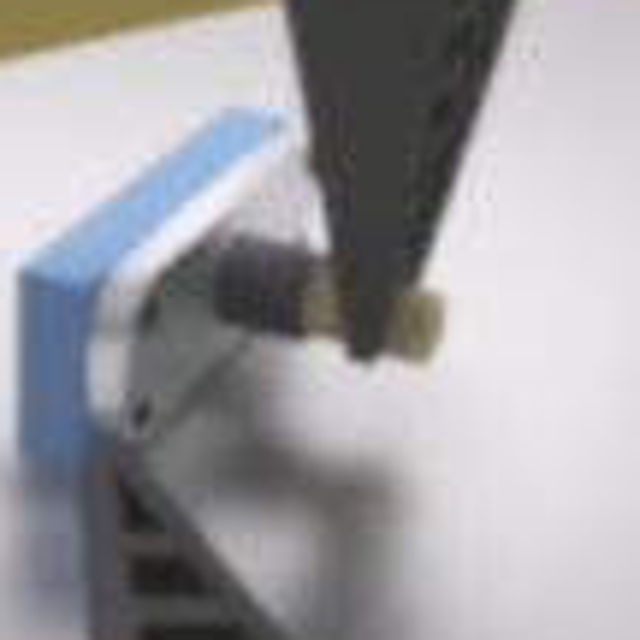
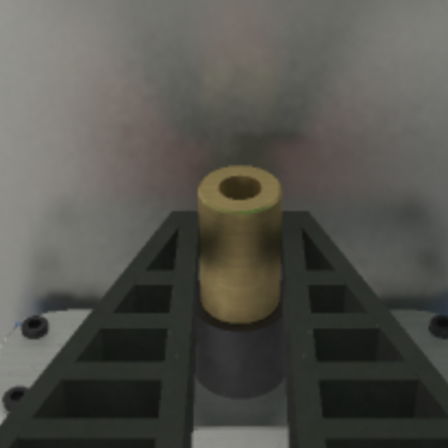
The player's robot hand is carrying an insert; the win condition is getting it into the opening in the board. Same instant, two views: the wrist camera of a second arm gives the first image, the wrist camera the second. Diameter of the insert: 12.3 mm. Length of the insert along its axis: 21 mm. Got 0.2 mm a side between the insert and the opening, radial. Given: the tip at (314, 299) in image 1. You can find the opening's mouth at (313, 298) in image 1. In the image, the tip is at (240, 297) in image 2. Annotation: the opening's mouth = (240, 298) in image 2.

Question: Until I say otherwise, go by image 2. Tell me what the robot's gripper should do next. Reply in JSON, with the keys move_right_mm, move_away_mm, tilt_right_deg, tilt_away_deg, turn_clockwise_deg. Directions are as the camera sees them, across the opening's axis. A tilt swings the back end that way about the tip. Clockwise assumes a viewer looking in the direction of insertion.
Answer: {"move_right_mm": 0.0, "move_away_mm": 0.0, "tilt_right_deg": 0, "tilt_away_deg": 0, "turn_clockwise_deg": 0}

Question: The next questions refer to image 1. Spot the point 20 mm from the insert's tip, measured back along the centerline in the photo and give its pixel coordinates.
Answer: (431, 329)

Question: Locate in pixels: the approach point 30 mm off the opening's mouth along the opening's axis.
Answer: (491, 344)

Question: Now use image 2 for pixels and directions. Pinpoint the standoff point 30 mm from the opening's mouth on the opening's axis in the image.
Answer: (239, 135)

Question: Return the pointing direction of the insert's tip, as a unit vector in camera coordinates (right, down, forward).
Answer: [0.00, 0.82, 0.58]

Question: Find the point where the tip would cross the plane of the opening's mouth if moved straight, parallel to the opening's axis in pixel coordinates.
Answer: (240, 297)

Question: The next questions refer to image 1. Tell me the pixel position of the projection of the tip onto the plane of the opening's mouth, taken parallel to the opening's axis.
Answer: (313, 298)

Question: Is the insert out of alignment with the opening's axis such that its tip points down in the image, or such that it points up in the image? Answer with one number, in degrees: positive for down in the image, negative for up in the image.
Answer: 0

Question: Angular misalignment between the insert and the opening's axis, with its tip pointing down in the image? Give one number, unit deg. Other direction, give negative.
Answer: 0
